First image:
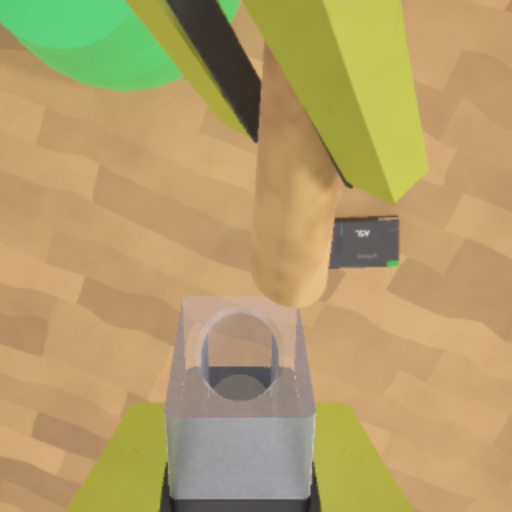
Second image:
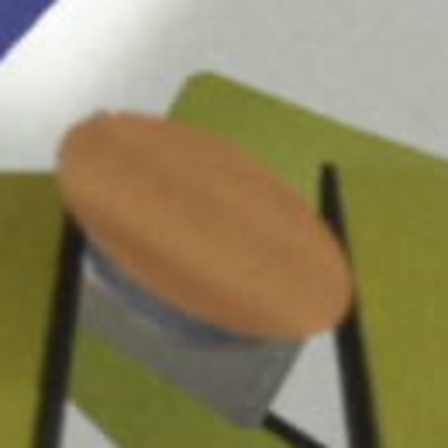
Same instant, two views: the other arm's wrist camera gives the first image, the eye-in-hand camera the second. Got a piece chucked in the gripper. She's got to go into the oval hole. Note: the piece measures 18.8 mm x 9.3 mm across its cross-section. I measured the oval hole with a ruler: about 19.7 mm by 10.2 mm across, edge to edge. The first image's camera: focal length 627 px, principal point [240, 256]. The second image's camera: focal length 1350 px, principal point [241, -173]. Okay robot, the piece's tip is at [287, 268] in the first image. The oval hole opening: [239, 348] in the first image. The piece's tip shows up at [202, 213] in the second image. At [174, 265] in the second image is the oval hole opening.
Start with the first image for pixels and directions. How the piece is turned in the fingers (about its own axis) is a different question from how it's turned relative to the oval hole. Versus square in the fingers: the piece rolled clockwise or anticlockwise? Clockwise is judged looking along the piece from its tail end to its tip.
Clockwise

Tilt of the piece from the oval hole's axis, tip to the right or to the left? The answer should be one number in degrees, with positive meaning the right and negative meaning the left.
-3

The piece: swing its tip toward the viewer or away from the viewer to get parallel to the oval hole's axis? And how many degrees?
Away, 1 degree

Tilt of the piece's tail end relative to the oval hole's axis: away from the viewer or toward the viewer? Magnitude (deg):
Away, 1 degree

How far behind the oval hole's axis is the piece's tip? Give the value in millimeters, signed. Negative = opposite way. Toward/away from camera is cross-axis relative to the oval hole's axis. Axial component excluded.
0.6
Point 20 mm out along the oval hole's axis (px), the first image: [239, 205]
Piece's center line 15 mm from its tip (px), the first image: [298, 150]
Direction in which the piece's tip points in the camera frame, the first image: [-0.05, 0.90, 0.44]
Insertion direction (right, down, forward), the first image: [0.00, 0.89, 0.45]
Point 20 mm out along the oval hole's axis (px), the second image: [164, 293]
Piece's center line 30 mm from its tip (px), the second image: [202, 221]
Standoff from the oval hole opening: 11.5 mm
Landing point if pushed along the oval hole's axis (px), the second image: [204, 204]
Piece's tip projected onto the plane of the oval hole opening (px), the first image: [284, 346]
